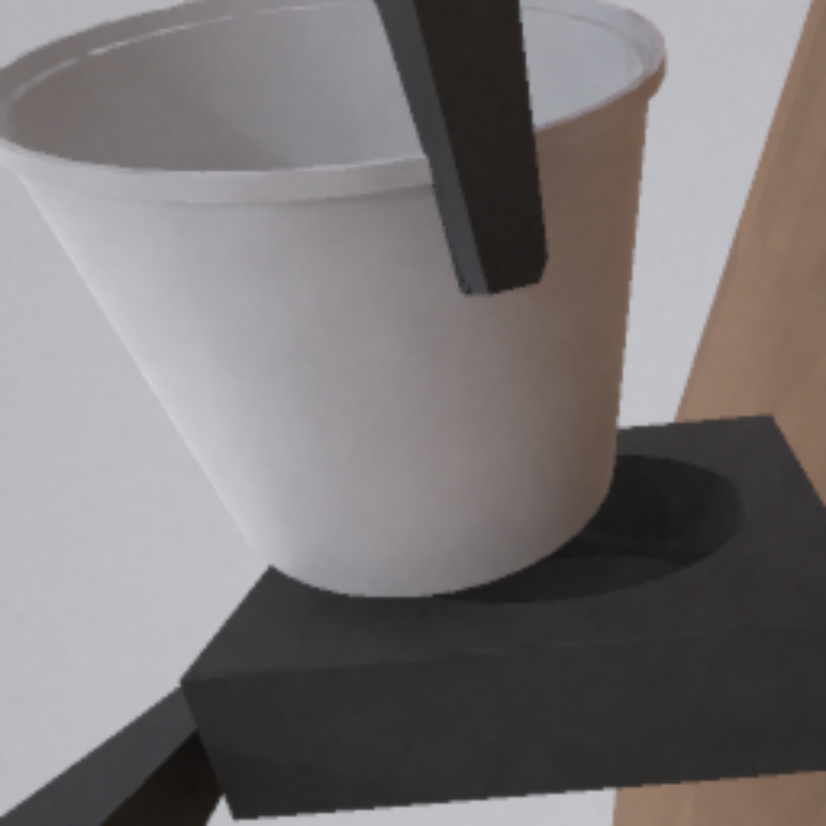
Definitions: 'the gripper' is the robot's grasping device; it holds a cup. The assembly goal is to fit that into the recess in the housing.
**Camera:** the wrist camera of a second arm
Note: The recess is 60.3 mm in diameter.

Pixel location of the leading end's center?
(429, 467)
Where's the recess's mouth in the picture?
(559, 515)
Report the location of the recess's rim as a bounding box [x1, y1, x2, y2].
[371, 454, 747, 603]
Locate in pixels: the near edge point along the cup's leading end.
(440, 593)
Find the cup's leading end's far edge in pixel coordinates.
(421, 373)
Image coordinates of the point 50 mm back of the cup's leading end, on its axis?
(342, 85)
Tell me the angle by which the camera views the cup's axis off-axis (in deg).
55 degrees
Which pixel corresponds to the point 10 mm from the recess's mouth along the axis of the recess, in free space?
(551, 456)
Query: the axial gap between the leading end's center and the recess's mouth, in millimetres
12.6 mm
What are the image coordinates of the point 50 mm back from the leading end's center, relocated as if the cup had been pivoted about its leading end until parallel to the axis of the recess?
(348, 71)
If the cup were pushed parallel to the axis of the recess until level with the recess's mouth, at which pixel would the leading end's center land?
(445, 545)
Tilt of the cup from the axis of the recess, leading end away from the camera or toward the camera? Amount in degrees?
away, 18 degrees
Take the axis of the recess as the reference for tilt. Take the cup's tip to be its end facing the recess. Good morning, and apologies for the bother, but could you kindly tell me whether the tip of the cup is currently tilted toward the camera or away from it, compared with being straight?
Away
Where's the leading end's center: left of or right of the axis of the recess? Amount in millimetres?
left, 18.4 mm
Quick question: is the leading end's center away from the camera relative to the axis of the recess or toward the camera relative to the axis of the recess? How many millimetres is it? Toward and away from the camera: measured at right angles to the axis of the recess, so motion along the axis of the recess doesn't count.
toward, 5.2 mm
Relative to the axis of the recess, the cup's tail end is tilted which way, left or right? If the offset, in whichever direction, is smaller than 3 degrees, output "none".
none
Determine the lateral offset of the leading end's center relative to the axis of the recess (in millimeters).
19.2 mm
